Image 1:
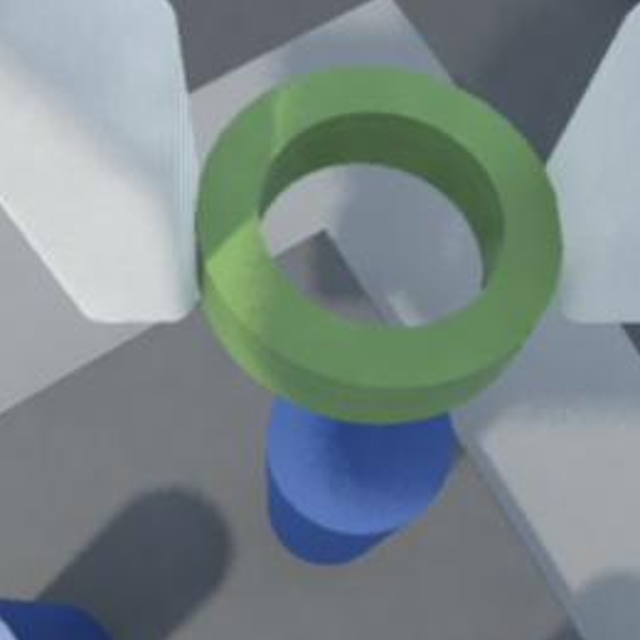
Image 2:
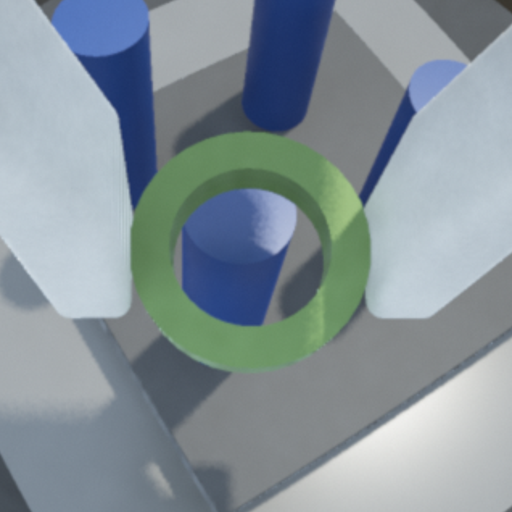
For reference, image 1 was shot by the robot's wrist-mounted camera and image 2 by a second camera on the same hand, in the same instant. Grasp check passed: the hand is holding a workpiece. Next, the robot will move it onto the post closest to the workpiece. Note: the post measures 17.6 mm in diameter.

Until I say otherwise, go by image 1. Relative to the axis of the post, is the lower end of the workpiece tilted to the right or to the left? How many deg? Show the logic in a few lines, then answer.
Lower end at (369, 261)
10 mm back along its center line: (387, 200)
If it were straight, that would be at (380, 220)
The difference has a component of 8.3 px to the right
At about 12.91 px/mm, that's 8.3 / 12.91 = 0.6 mm
Its back end leans asin(0.6 / 10) = 3° that way, so its lower end points to the left
Answer: Left, 3 degrees
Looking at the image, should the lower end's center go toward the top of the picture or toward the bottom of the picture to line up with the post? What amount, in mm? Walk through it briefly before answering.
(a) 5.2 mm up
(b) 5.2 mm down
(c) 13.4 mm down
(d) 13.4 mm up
Lower end at (369, 261), post at (360, 439)
Gap along the axis ≈ 12.1 mm
Pushed straight on, it lands at (358, 300)
Its miss has a component of 139.0 px toward the top of the picture
Scale that way ≈ 10.4 px/mm
Offset = 139.0 / 10.4 = 13.4 mm
Answer: c
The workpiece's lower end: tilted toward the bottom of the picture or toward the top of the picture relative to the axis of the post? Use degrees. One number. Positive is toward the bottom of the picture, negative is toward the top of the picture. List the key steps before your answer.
Lower end at (369, 261)
10 mm back along its center line: (387, 200)
If it were straight, that would be at (380, 220)
The difference has a component of 21.1 px toward the top of the picture
At about 12.14 px/mm, that's 21.1 / 12.14 = 1.7 mm
Its back end leans asin(1.7 / 10) = 10° that way, so its lower end points toward the bottom of the picture
Answer: 10
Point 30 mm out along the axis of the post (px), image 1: (394, 368)
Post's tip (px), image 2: (239, 211)
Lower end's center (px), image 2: (248, 260)
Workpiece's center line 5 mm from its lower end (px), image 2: (250, 251)
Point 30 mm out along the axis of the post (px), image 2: (257, 96)
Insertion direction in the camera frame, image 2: [0.00, 0.30, 0.95]
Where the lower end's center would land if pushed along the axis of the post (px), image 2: (241, 293)
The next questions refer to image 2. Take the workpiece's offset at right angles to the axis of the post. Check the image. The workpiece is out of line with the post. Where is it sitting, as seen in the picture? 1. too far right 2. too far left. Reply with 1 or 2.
1
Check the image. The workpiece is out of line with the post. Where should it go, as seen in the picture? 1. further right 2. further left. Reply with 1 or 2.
2
